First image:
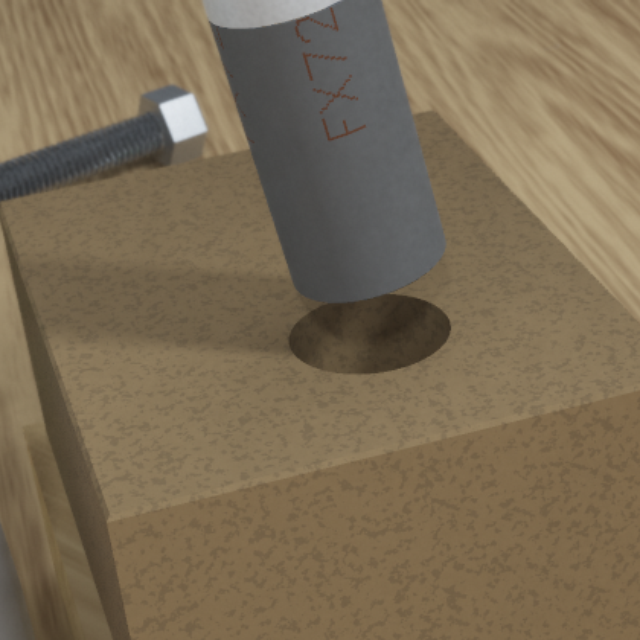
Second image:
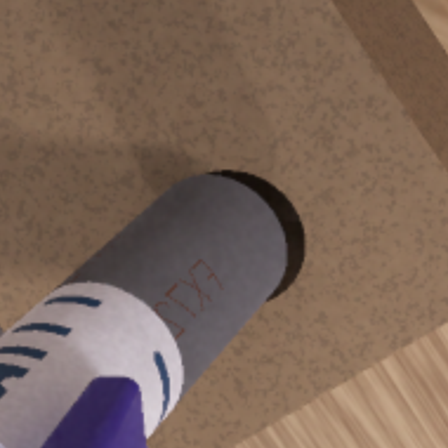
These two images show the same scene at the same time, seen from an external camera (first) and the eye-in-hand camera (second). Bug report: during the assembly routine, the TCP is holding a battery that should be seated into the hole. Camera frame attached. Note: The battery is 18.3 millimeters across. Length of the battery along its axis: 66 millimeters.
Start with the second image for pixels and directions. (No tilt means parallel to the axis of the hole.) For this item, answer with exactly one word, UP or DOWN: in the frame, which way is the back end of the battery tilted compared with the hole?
DOWN
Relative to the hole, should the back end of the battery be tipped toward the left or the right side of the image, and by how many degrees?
Toward the right side, 9 degrees
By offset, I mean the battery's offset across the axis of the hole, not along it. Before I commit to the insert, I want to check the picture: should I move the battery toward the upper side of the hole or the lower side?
Move it toward the lower side in the picture.
